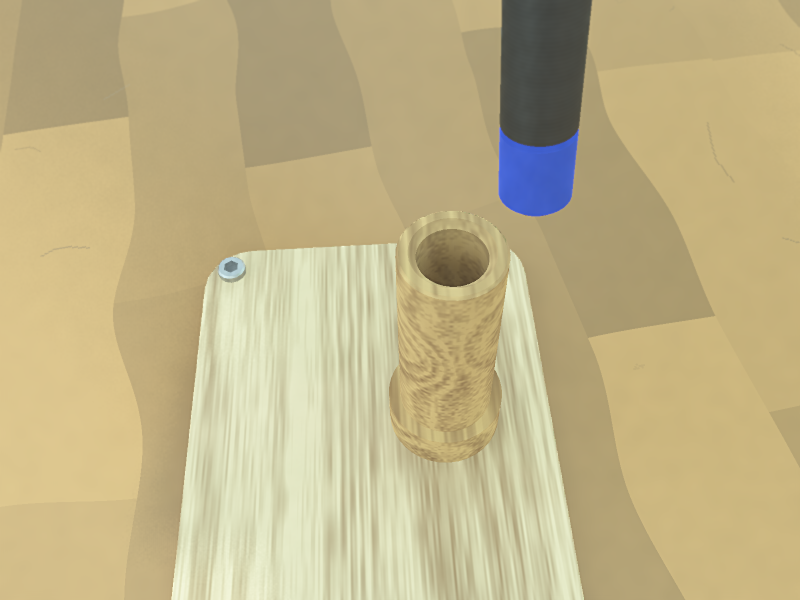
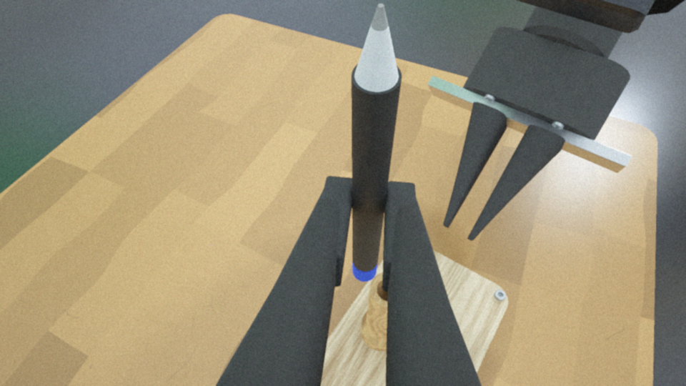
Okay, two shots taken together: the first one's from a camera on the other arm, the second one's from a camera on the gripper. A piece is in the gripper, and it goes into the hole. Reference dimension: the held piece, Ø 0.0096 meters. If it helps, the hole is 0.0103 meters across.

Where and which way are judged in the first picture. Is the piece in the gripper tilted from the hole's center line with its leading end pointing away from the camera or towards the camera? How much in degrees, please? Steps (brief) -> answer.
If it were straight, the piece would be seen about 43° from end-on
It's seen about 49° from end-on
Its tail end leans 49 - 43 = 6° away from the camera, so its leading end points towards the camera
Answer: 6° towards
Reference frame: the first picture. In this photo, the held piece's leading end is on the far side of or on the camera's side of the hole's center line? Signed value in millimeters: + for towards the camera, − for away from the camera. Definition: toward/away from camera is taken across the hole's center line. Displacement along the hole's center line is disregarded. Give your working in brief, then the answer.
The first picture: leading end at [534, 197], hole at [452, 252]
The second picture: leading end at [364, 271], hole at [389, 288]
Let g be the gap along the axis, d the offset away from the first picture's camera, and s the offset to the right in the first picture
s ≈ 10.1 mm
In the first picture it looks 7.8 mm out along the axis: 0.63 g + 0.78 d - 0.06 s = 7.8
In the second picture it looks 4.5 mm out along the axis: 0.44 g - 0.77 d + 0.47 s = 4.5
Solving: g = 7.6 mm, d = 4.7 mm
Answer: -4.7
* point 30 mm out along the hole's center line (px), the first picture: [462, 77]
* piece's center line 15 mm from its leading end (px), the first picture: [540, 101]
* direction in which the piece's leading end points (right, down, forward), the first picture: [0.08, 0.67, 0.73]
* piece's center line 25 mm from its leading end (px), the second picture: [366, 245]
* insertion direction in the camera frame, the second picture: [0.00, 0.62, 0.79]
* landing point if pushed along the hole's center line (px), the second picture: [363, 279]
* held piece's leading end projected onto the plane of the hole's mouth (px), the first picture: [528, 234]
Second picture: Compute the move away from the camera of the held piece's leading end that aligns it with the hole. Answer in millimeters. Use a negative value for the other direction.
-2.1
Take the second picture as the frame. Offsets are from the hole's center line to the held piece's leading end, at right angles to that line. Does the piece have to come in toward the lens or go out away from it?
in
